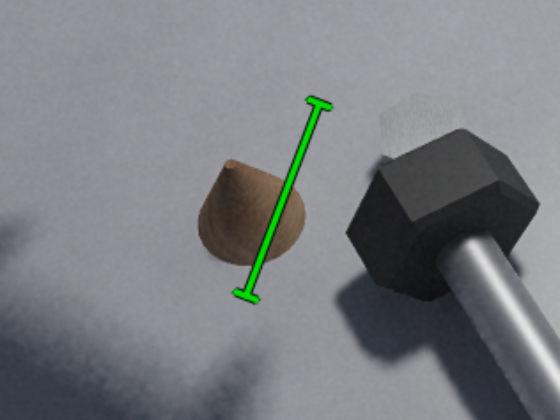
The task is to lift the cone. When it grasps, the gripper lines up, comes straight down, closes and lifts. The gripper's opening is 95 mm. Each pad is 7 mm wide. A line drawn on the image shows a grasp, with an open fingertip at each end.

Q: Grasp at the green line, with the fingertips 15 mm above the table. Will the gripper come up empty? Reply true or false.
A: true
